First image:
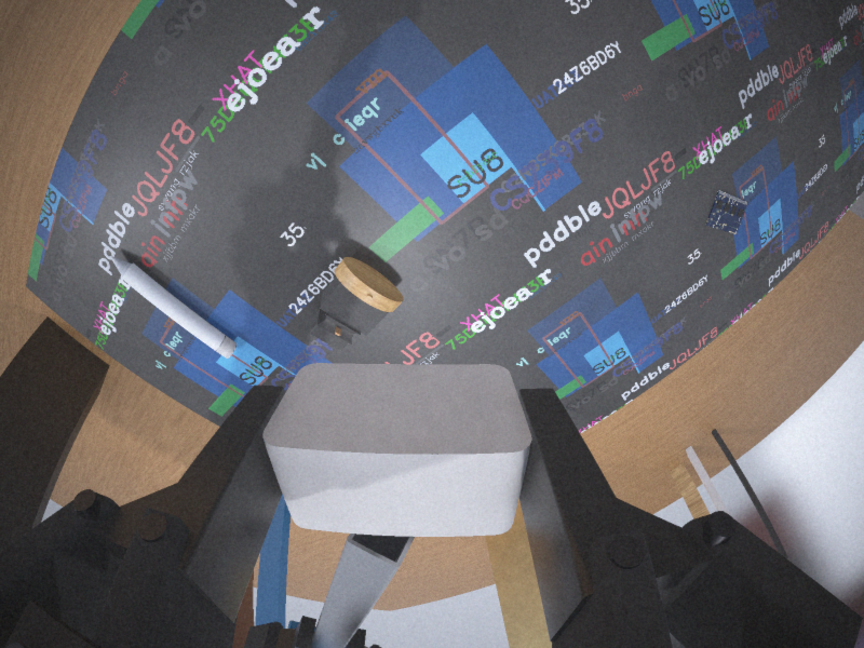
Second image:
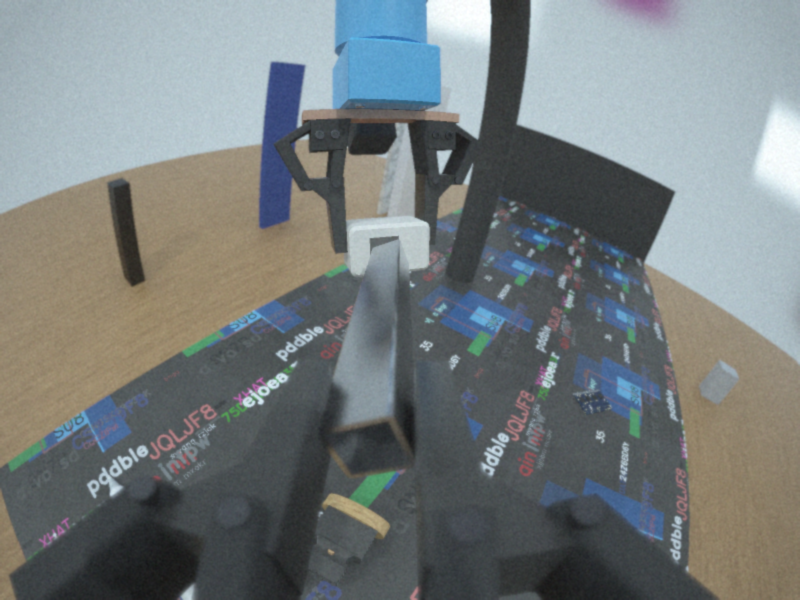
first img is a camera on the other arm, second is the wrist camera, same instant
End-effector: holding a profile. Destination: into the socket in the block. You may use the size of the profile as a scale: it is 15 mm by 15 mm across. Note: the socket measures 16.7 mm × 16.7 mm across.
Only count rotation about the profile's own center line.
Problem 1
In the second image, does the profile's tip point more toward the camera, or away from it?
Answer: Away
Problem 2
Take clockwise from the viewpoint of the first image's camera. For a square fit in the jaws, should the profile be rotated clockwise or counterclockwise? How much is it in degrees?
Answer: Counterclockwise, 18.9°
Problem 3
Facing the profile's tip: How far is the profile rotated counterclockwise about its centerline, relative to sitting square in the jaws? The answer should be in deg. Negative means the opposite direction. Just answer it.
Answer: -18.9
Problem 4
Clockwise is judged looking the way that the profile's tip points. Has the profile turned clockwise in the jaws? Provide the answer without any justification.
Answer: No
